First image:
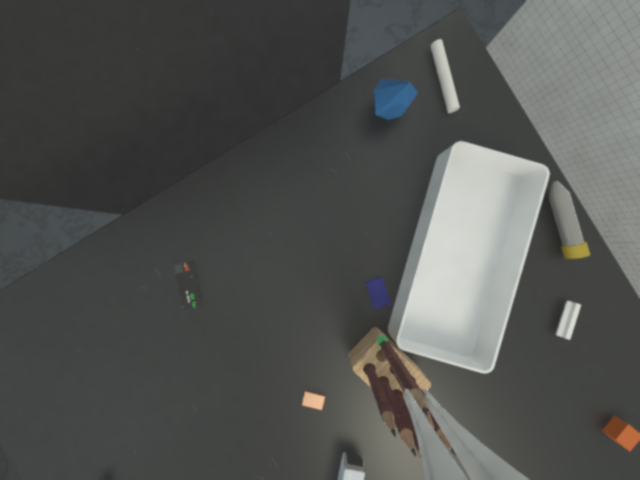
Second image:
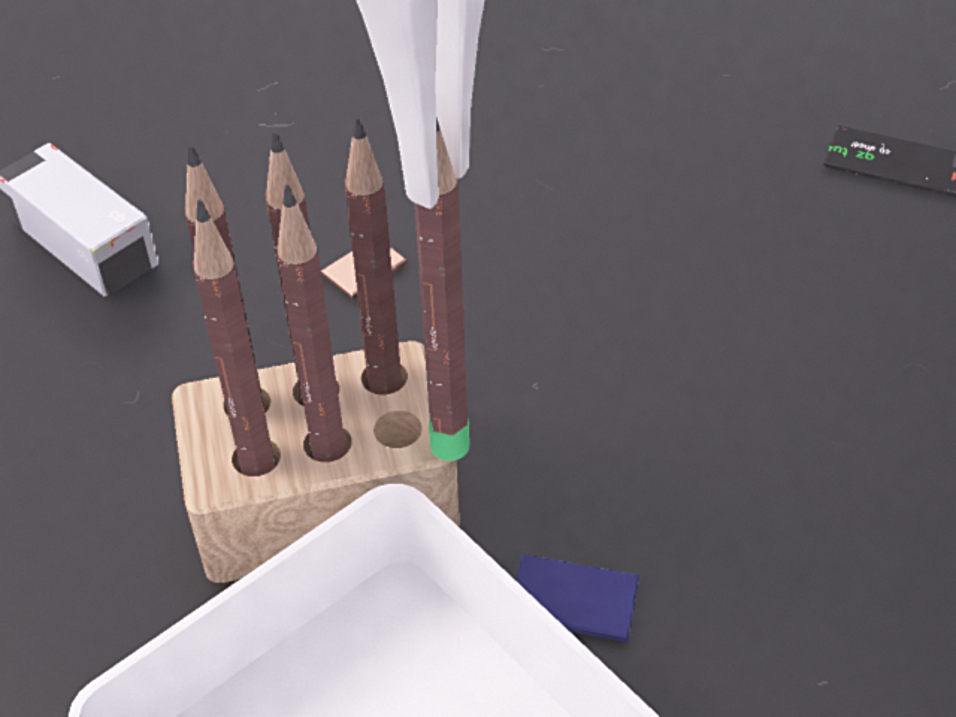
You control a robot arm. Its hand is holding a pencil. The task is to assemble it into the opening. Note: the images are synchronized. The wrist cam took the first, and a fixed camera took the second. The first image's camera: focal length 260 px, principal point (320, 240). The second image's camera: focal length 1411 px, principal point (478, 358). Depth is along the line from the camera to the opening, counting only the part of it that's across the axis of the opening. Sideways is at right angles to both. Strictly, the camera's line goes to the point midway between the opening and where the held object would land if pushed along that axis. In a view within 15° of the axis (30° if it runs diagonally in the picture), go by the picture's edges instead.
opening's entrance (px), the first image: (382, 355)
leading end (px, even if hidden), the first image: (381, 340)
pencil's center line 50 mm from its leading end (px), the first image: (395, 363)
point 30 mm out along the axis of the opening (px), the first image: (390, 369)
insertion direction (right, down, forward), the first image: [0.00, 0.00, 1.00]
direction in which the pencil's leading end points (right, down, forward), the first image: [0.00, 0.00, 1.00]
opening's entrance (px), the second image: (397, 429)
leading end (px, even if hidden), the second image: (449, 447)
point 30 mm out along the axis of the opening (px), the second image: (390, 357)
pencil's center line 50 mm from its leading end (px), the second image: (443, 321)
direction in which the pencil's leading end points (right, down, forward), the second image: [0.02, 0.67, 0.75]
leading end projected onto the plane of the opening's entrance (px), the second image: (450, 451)
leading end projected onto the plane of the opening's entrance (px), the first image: (381, 339)
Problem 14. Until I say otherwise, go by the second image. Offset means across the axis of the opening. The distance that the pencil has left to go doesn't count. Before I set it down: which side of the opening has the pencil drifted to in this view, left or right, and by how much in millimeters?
Right, 13.9 millimeters
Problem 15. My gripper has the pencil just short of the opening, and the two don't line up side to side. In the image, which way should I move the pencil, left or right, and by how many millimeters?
Left, 13.9 mm
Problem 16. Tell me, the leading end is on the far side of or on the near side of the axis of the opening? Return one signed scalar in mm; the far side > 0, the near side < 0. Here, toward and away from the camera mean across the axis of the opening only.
-9.3
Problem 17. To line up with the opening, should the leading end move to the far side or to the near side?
far side
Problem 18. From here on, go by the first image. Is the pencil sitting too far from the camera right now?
No
